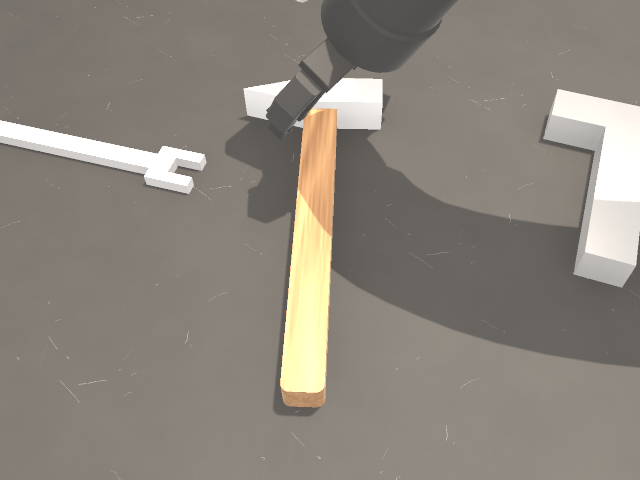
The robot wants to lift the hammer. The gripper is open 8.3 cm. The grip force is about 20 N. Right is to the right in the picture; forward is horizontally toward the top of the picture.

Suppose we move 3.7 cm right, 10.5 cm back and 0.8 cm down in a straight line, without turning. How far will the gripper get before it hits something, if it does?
About 1.5 cm
